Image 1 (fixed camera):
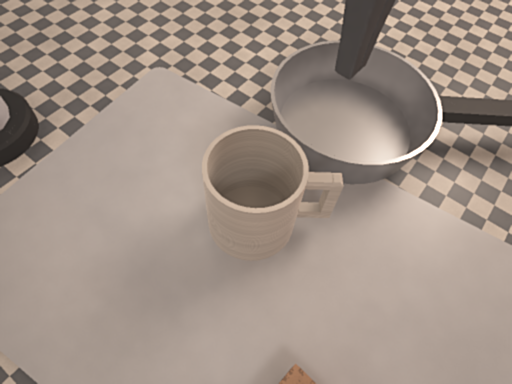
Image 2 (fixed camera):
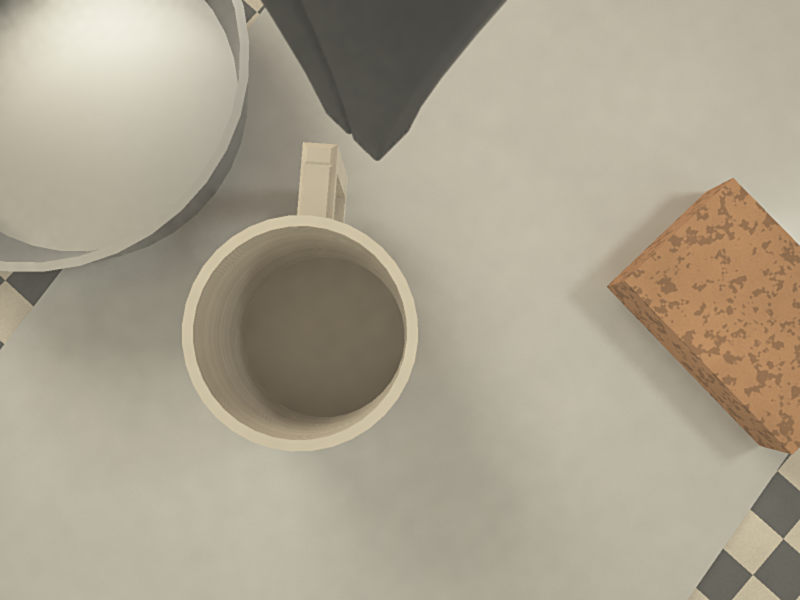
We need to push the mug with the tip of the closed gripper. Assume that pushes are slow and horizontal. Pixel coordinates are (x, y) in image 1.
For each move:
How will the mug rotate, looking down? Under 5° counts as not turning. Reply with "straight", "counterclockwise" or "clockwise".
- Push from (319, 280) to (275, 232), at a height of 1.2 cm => straight
